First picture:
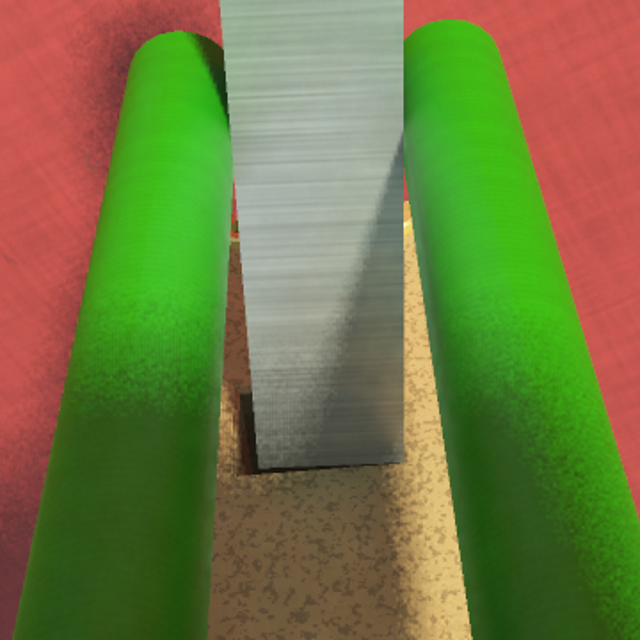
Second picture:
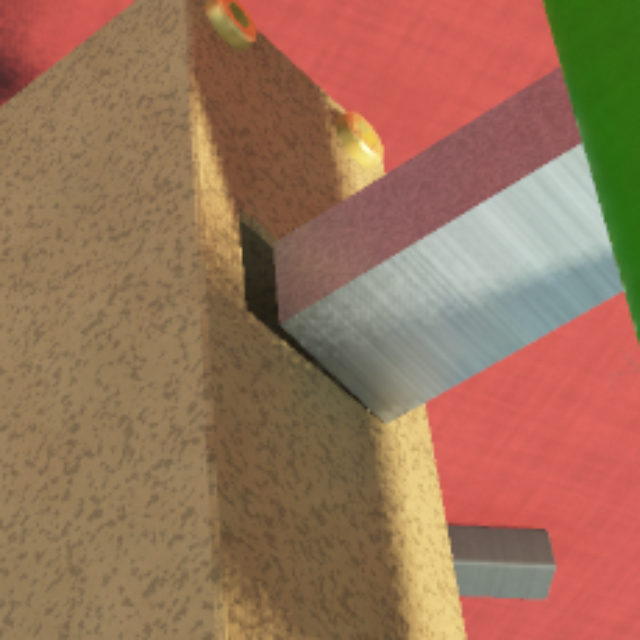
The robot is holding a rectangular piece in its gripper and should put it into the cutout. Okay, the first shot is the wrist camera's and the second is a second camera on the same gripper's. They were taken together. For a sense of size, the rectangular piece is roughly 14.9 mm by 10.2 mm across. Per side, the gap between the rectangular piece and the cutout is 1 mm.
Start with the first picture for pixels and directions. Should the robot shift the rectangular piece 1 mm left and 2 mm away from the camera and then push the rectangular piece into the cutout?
Not yet. Swing the rectangular piece's tail end 3.0° left, pivoting on its tip. Then make that move, and push it straight in.
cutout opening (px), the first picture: (317, 423)
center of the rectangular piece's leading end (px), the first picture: (329, 429)
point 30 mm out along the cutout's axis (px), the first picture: (288, 190)
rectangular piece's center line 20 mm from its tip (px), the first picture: (323, 280)
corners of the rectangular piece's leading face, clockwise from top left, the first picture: (259, 398), (397, 392), (404, 462), (258, 468)
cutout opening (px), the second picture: (311, 315)
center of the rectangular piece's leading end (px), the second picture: (329, 333)
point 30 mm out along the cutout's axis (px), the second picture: (596, 121)
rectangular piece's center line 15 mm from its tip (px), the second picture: (475, 247)
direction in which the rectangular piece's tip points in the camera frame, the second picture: [-0.78, 0.52, 0.36]
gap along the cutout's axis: 1 mm
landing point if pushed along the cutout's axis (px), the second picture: (323, 337)
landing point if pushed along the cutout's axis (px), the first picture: (330, 433)
